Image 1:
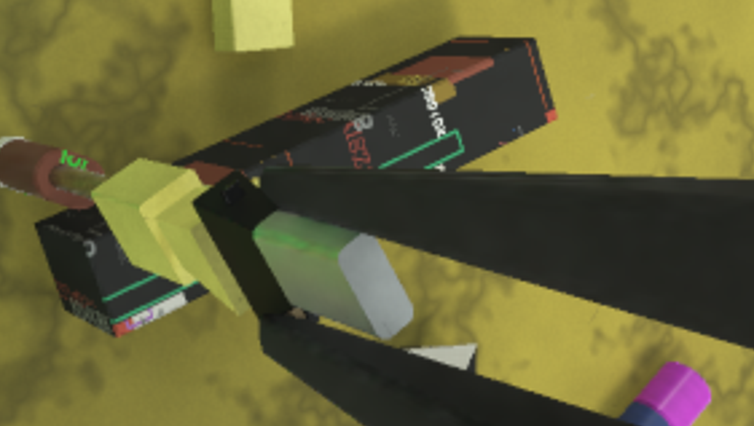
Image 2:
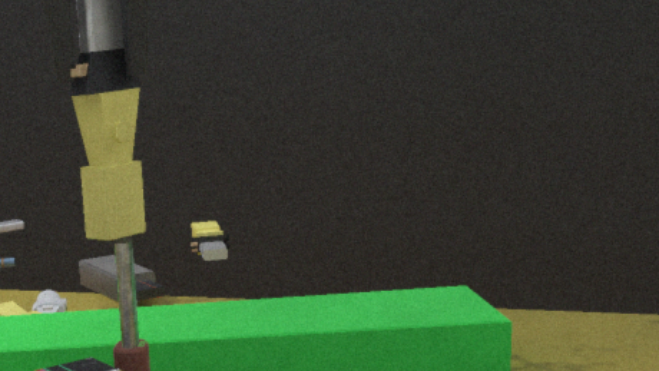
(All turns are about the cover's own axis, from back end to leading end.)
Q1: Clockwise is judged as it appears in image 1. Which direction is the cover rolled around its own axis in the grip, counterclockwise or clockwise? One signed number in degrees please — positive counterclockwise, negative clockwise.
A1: 31
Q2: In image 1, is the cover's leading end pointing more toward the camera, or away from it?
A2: away
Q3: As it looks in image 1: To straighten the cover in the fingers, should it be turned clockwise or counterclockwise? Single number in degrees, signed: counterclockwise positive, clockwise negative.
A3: -31
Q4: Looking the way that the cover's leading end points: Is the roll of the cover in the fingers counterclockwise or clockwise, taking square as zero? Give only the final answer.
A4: counterclockwise
